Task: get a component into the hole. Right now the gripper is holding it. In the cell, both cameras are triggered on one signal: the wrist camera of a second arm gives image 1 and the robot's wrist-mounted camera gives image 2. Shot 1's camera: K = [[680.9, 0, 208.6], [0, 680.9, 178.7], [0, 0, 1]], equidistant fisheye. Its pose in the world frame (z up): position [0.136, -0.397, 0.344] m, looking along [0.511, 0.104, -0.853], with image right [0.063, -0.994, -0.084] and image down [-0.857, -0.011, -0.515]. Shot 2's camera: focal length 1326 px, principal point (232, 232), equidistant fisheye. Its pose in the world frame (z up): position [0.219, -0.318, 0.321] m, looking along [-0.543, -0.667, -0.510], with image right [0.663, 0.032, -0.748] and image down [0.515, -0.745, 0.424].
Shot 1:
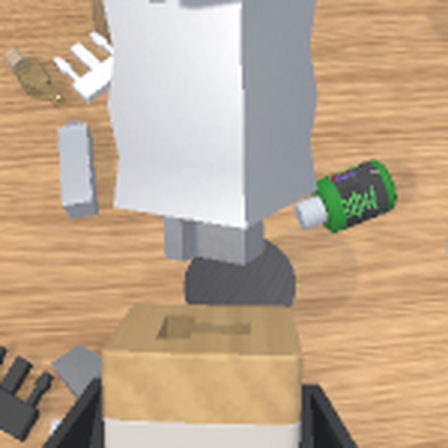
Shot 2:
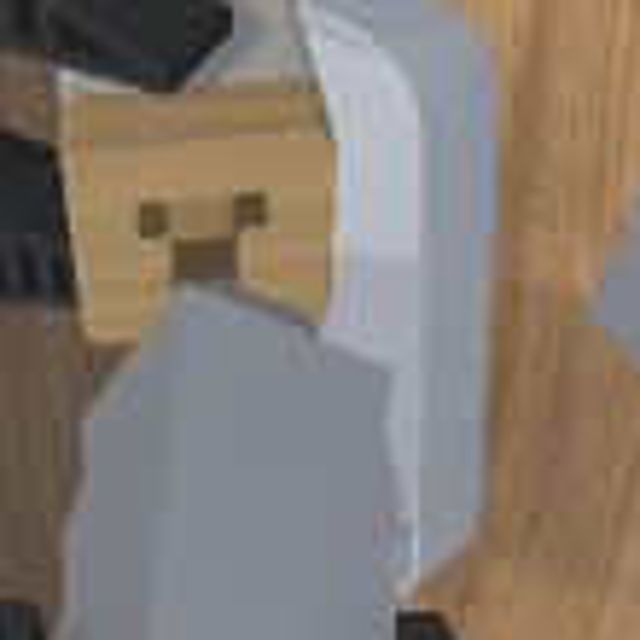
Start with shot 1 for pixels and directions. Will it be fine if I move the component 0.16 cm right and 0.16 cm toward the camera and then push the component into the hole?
No. That move goes the wrong way. Tilt the component's back end 9° away from the camera, pivoting on its tip. Roll it 30° counterclockwise, as seen from its back end. Move the component 0.16 cm left and 0.16 cm toward the camera. Then guide it straight in.
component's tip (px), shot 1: (220, 253)
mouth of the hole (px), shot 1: (206, 326)
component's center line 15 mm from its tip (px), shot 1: (217, 123)
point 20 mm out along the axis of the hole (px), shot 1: (207, 150)
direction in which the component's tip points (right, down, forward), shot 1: [0.03, 0.97, 0.23]
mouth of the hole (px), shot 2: (204, 246)
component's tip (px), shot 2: (238, 332)
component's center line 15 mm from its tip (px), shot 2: (228, 488)
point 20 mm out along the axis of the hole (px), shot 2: (235, 442)
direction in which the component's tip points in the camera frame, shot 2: [0.05, -0.65, 0.75]
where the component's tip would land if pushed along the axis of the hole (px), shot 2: (225, 258)
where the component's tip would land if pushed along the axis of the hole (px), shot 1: (219, 323)
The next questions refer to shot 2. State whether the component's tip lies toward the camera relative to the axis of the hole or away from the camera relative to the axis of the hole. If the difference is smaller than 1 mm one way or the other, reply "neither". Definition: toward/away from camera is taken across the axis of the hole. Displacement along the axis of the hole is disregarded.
away
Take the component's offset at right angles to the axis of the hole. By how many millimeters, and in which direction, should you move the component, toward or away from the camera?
1.6 mm toward the camera
